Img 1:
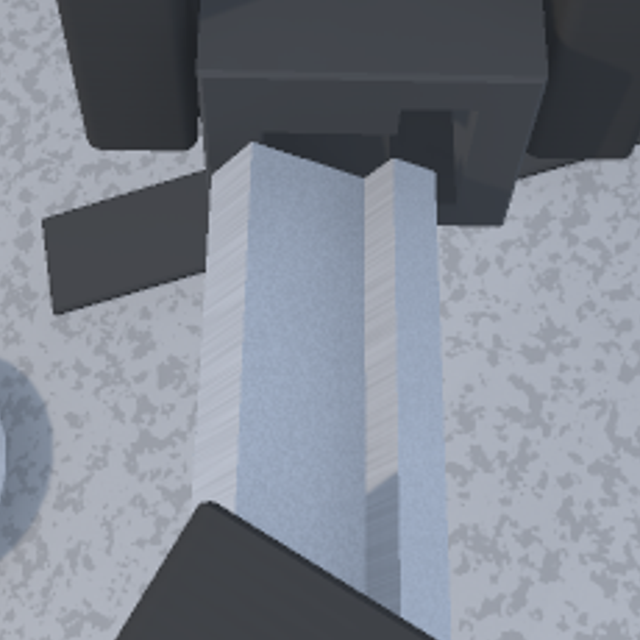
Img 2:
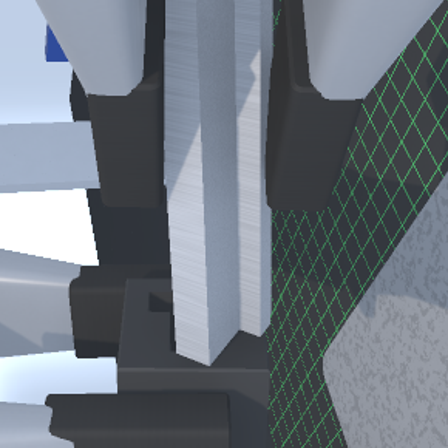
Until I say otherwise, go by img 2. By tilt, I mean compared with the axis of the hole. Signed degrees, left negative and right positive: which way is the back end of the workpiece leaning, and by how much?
-2°

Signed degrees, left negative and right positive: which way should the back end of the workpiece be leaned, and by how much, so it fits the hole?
+2°

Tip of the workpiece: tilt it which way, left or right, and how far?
2° to the left

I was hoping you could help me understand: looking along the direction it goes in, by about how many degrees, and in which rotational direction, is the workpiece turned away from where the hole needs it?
31° clockwise

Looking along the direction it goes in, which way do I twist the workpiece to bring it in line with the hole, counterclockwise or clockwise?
Twist it 31° counterclockwise.

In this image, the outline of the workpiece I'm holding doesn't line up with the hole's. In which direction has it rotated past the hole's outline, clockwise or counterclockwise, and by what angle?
Clockwise, 31°.

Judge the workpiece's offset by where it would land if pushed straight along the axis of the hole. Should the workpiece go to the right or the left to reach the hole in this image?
The left

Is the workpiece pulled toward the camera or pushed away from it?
pulled
